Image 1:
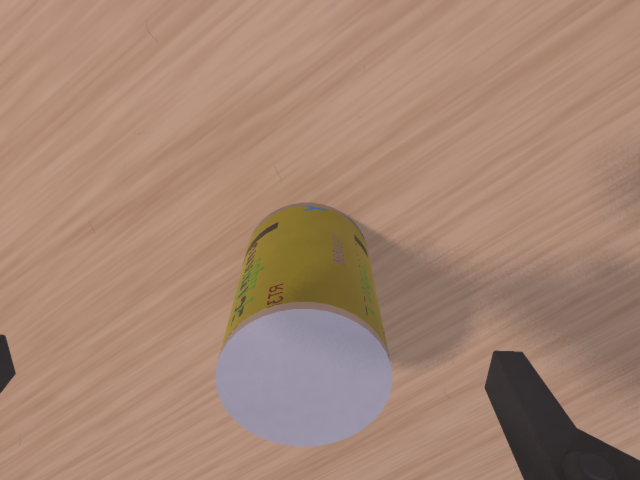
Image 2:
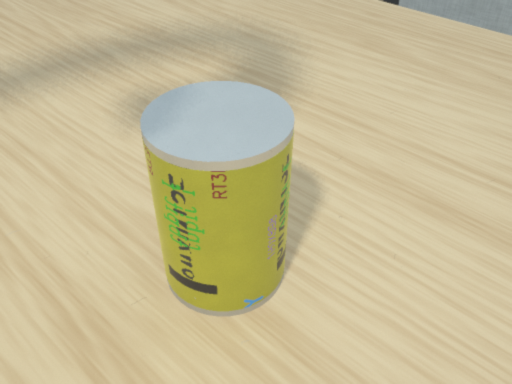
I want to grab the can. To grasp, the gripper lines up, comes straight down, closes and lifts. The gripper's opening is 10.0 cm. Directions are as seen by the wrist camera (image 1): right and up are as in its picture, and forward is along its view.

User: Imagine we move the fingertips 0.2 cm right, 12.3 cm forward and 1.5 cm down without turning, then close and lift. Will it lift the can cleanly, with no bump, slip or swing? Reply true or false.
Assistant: true
